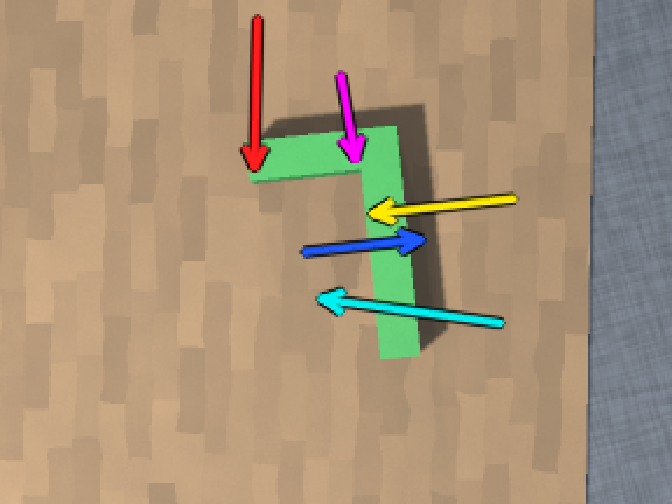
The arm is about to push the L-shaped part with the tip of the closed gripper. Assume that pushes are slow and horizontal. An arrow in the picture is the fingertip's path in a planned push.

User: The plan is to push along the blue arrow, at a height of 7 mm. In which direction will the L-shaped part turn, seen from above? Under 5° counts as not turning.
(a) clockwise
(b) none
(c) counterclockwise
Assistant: c
